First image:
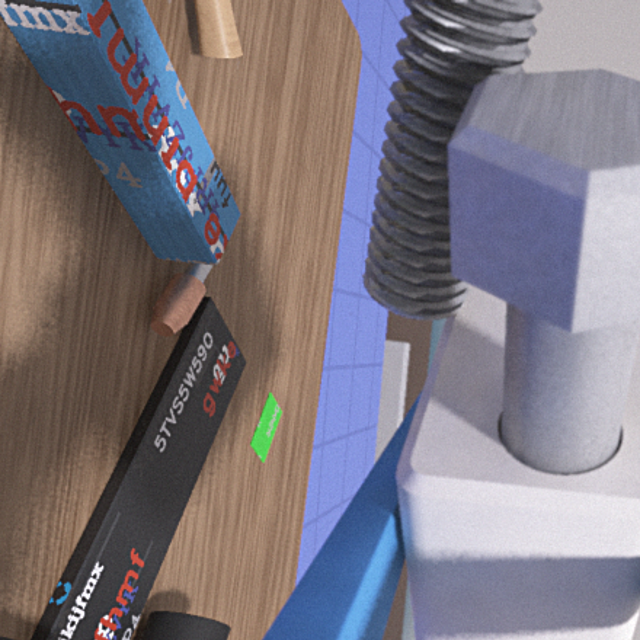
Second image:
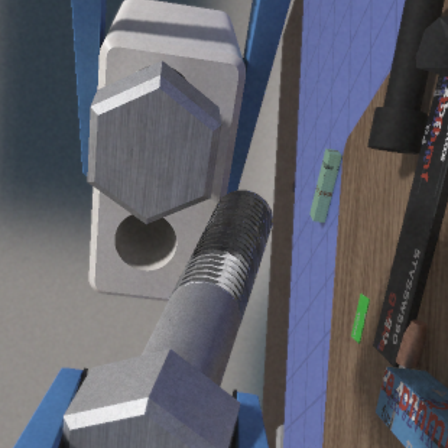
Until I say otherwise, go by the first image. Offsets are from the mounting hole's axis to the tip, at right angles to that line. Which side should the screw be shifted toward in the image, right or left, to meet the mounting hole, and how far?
Right, 32.3 mm
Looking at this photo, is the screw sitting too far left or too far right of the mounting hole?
It's sitting too far left.
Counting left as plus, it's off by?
32.3 mm
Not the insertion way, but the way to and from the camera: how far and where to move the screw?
9.4 mm farther from the camera
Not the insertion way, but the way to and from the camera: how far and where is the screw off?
9.4 mm too close to the camera
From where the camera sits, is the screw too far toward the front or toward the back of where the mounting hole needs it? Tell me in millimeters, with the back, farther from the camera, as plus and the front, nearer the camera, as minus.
-9.4 mm
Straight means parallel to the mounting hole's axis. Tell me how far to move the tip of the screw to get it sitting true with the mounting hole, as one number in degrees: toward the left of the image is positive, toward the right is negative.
-13°
